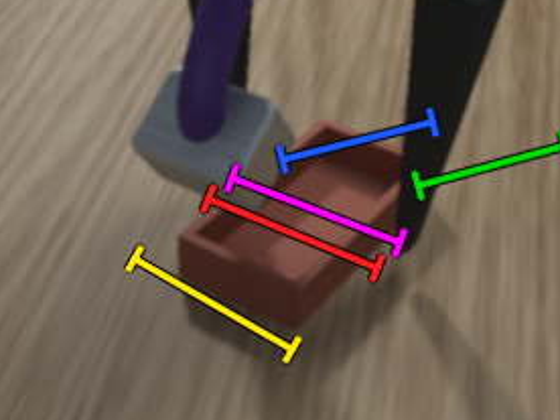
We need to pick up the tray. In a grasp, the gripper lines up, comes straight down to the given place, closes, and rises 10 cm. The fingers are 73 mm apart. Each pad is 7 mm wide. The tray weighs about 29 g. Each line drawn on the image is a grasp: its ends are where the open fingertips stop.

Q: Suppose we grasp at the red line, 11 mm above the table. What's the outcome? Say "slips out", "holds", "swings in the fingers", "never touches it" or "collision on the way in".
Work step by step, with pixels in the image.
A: Open fingertips: [208, 198] and [377, 268]
Way in: clear.
The fingers overlap it by 8 mm from their tips.
Width at the pads: 51 mm
Once gripped, the pads press on it head-on.
Weight: about 29 g
Center of mass: [309, 220], 15 mm horizontally from the middle of where it's gripped
The pads can hold that.
Answer: holds
